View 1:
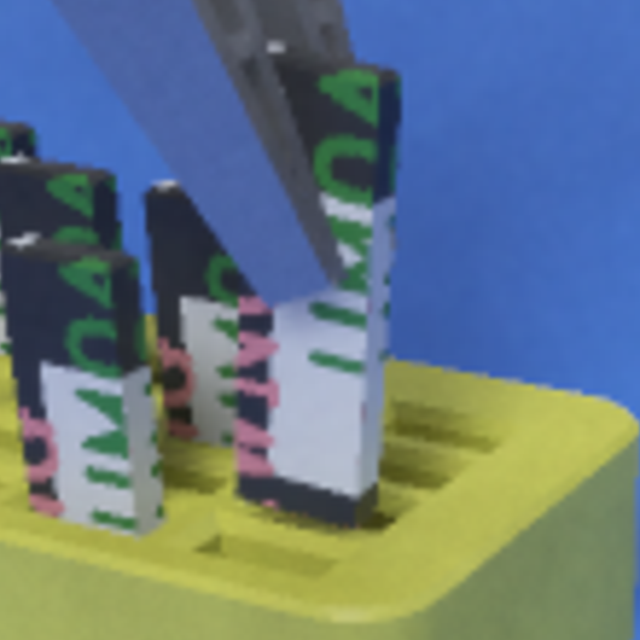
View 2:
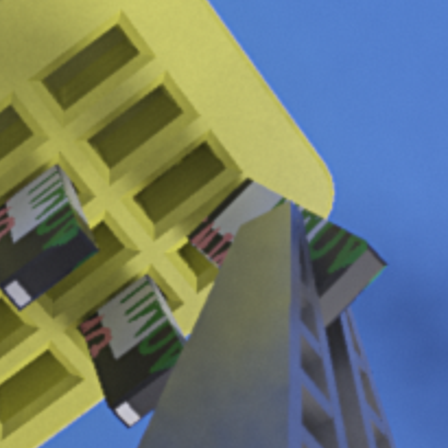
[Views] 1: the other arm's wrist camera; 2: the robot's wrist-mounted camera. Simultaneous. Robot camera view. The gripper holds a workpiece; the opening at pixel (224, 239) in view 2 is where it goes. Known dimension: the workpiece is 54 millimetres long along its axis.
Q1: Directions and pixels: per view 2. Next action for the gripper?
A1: Tilt the workpiece's tail end 3° left and 5° down in the image, pivoting on its leading end. Turn it 5° clockwise, as seen from its tail end. Move the workpiece 0.06 cm right and 0.57 cm down in the image. Then slide it straight in.
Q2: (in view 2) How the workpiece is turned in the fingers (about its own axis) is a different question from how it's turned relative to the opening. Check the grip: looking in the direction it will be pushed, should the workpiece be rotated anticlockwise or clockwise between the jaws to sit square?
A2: It should be rotated clockwise between the jaws.
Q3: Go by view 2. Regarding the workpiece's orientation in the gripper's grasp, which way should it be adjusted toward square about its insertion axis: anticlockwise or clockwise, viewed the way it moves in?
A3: Clockwise
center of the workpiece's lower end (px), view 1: (305, 510)
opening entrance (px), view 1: (263, 543)
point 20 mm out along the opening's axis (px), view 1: (252, 386)
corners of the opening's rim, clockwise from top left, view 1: (184, 540), (219, 518), (343, 546), (310, 569)
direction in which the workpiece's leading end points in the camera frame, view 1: [-0.11, 0.86, 0.50]
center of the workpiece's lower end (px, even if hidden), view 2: (224, 216)
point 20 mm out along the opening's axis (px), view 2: (253, 274)
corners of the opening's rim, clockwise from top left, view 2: (177, 254), (249, 197), (270, 224), (199, 280)
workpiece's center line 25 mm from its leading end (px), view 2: (270, 247)
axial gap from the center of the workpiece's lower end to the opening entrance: 0.28 cm
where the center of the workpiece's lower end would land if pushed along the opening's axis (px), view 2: (220, 211)
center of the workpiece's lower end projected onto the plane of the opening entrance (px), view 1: (306, 532)
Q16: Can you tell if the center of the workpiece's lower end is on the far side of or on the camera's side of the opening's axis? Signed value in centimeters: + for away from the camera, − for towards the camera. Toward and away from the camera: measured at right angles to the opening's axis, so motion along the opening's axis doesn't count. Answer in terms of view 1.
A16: +0.25
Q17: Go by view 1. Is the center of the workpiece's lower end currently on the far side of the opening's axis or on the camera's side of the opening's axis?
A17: far side
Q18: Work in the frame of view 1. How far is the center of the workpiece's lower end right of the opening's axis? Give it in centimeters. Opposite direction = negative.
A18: +0.52
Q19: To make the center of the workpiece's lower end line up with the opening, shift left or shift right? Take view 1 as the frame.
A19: left
